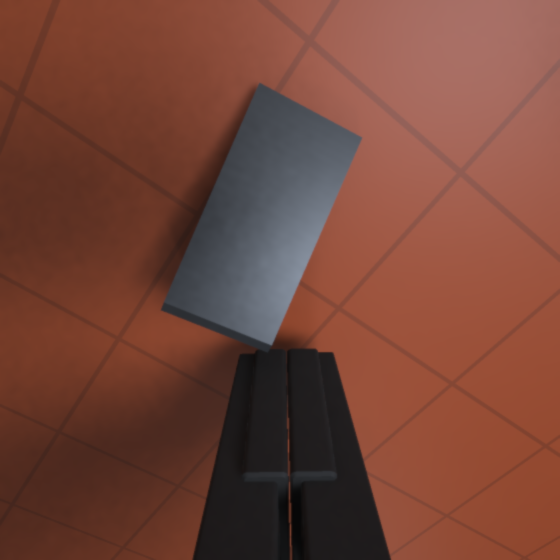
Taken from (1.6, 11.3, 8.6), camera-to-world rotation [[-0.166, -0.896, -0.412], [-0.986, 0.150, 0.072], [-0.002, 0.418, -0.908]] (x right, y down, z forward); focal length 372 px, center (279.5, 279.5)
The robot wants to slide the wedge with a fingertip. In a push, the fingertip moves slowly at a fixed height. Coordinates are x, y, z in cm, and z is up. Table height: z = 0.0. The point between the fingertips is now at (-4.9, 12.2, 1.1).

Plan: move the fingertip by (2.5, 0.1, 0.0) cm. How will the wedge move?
It slides along with almost no turn.

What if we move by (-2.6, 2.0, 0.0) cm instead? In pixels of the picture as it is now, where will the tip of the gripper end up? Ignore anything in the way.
(231, 469)
